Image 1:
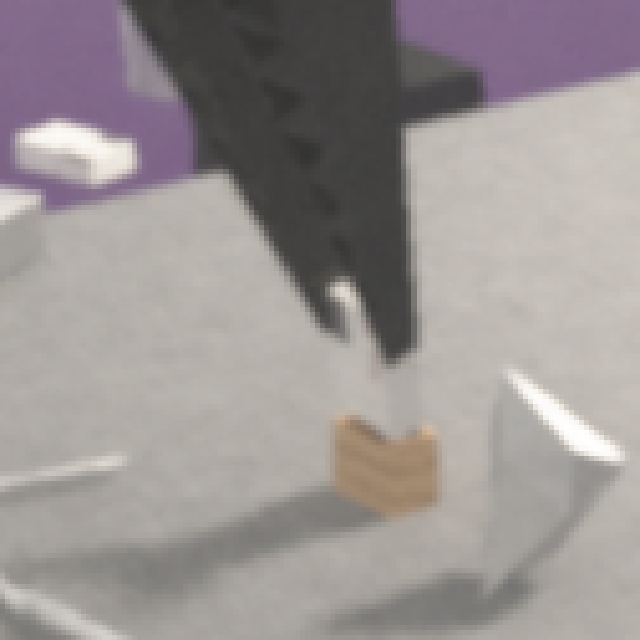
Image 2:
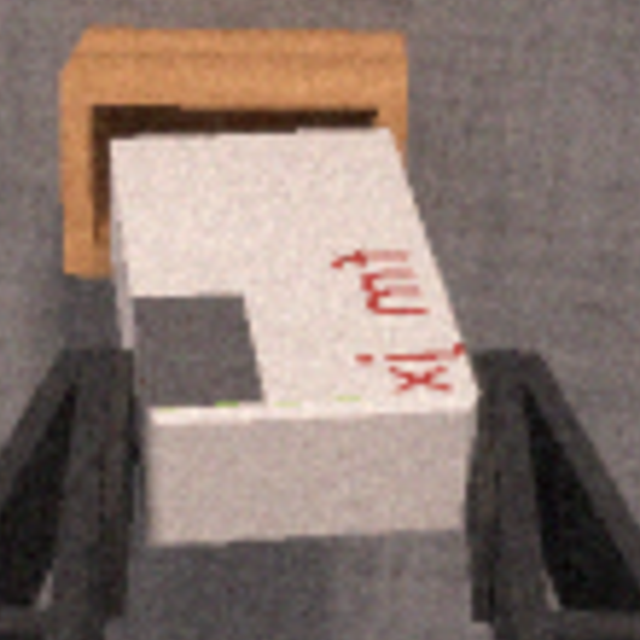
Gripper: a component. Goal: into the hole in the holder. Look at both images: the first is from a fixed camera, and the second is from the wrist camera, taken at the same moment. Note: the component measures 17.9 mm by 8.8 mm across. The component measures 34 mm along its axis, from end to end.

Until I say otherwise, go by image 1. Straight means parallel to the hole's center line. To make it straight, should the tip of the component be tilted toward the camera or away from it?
The tip should be tilted 15.2° toward the camera.
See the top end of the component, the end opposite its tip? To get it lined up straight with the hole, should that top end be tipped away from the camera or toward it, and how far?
Away from the camera, 15.2 degrees.
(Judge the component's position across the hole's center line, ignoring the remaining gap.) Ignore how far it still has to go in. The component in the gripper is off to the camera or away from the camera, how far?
To the camera, 1.1 mm.
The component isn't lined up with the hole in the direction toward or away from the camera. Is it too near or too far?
Too near
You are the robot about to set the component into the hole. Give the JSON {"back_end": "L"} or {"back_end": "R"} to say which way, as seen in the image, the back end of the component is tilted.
{"back_end": "L"}
